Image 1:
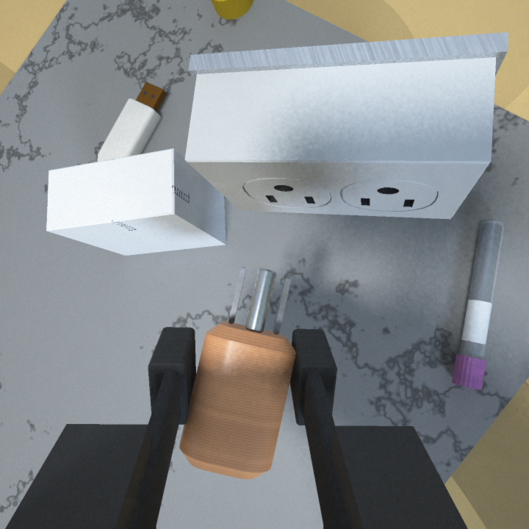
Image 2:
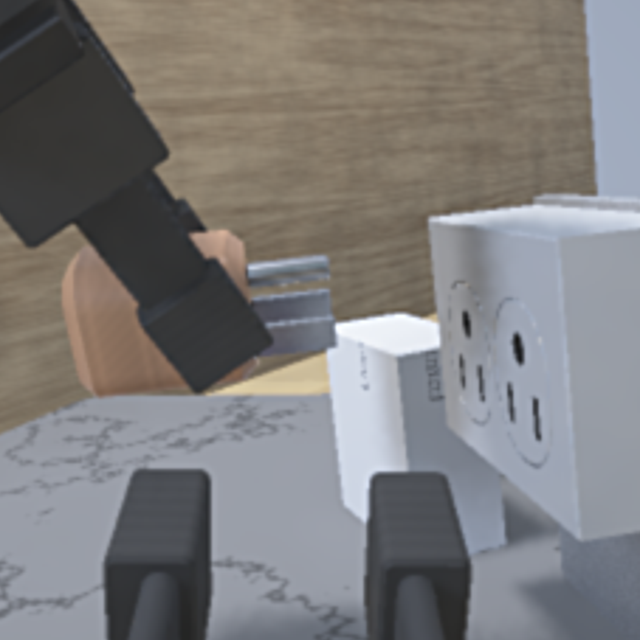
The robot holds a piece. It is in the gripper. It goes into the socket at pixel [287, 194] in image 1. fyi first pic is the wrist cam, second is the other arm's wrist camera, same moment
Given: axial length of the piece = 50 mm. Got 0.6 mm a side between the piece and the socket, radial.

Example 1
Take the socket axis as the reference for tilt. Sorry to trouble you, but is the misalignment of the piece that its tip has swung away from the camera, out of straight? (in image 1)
No

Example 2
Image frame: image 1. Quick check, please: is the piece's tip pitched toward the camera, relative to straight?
Yes

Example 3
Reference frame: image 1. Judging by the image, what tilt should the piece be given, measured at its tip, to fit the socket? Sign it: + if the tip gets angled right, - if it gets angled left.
-6.5°

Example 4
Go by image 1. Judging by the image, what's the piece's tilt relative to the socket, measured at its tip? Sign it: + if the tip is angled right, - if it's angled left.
6.5°

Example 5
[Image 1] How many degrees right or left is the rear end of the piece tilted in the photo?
6.5° left.

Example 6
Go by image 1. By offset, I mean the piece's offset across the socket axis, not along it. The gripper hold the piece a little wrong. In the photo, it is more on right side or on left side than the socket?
Left side

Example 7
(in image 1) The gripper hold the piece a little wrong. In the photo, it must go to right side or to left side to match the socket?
Right side

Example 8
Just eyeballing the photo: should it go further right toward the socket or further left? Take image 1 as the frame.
It should go further right.

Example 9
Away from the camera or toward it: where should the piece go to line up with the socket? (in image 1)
Away from it
